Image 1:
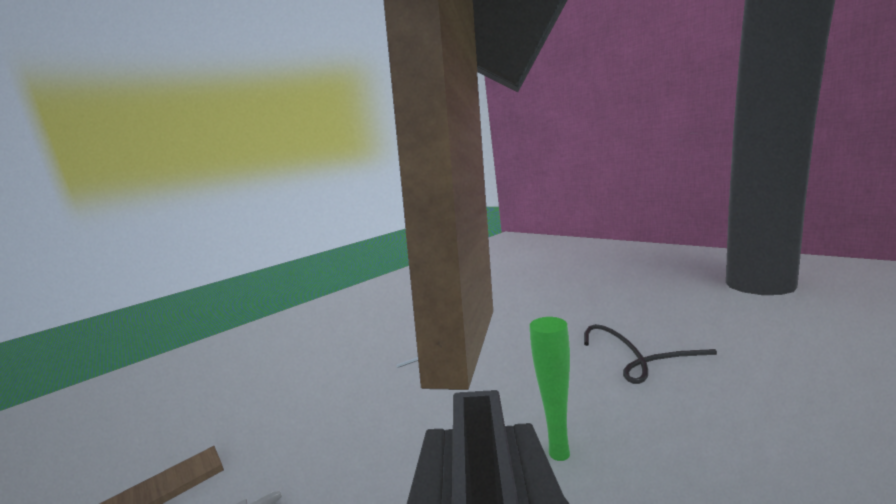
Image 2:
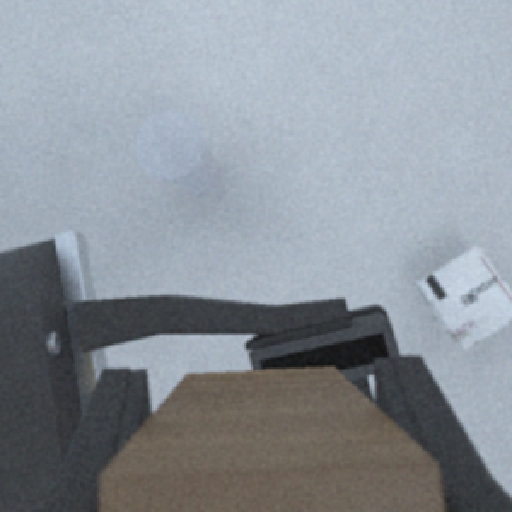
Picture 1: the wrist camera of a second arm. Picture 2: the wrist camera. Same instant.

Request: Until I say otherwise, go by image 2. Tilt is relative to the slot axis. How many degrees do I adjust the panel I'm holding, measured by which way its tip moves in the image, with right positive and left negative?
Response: 6.7°

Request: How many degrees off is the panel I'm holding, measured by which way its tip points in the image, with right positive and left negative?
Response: -6.7°

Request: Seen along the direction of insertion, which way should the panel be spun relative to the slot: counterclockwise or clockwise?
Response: It should be spun counterclockwise.

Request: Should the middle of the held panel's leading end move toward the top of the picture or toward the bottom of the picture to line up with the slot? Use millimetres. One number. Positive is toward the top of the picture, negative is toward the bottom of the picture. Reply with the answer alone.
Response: +2

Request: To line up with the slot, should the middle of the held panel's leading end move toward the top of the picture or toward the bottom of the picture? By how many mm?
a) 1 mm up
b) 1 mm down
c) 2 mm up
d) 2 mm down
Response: c

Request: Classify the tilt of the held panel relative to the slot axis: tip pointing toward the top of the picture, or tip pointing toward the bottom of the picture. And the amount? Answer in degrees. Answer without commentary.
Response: 1.4° down
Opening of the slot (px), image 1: [480, 442]
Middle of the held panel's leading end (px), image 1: [465, 342]
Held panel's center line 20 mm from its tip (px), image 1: [454, 202]
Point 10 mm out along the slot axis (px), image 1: [476, 396]
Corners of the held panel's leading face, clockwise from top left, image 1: [463, 312], [493, 312], [468, 391], [420, 389]
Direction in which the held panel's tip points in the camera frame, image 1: [0.08, 0.99, 0.14]
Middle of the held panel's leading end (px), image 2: [260, 385]
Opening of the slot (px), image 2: [324, 360]
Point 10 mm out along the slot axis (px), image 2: [323, 365]
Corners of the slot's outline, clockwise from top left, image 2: [259, 360], [383, 332], [391, 359], [266, 387]
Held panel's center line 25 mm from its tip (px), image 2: [262, 406]
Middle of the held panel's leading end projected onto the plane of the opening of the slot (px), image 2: [273, 366]
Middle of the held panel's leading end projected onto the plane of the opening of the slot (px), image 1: [478, 495]
